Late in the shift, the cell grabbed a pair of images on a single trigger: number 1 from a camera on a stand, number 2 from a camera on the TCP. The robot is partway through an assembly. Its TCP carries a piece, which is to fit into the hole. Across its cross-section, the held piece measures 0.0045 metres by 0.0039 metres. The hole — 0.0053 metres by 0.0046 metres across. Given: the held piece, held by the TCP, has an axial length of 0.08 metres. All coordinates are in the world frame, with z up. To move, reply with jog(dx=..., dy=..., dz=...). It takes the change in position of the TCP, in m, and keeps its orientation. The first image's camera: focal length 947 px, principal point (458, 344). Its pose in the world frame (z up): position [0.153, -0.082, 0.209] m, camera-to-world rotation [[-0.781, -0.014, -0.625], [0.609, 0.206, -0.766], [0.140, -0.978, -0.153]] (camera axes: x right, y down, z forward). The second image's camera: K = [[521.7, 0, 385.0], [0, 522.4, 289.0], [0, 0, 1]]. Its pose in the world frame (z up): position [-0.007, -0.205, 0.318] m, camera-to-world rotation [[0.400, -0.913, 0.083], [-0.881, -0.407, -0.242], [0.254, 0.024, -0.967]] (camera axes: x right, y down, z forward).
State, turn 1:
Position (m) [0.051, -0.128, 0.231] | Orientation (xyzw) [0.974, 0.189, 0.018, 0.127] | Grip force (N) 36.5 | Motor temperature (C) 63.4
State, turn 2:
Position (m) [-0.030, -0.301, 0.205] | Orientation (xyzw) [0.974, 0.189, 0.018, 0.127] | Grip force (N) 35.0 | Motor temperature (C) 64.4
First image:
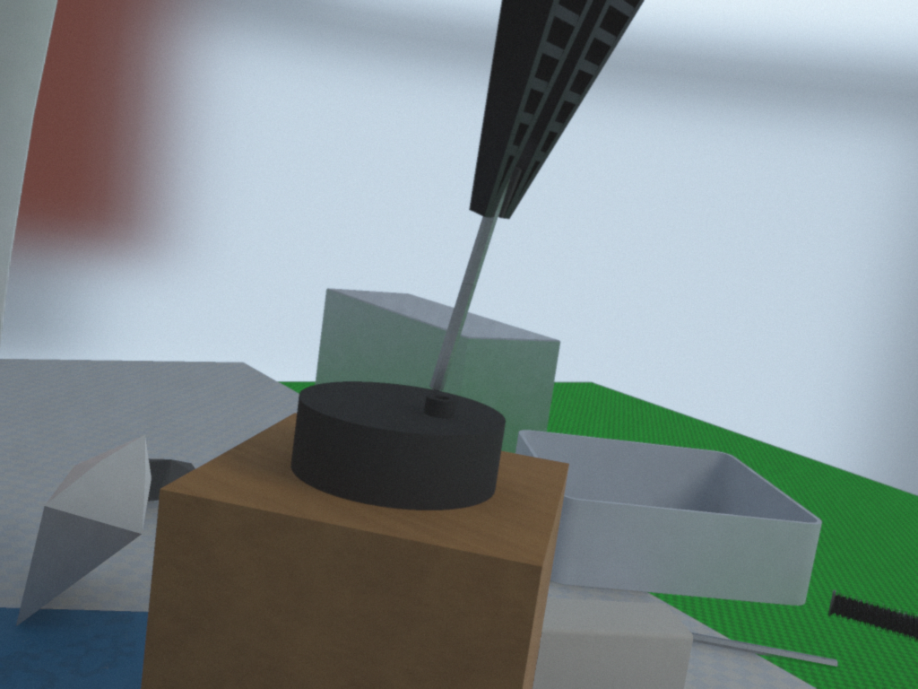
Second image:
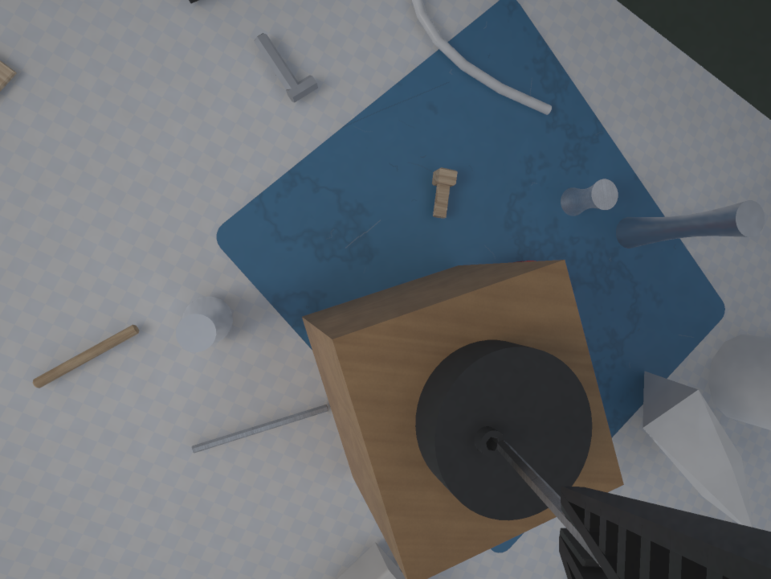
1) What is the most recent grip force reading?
35.0 N

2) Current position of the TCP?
[-0.030, -0.301, 0.205]

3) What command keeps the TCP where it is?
jog(dx=0.000, dy=0.000, dz=0.000)
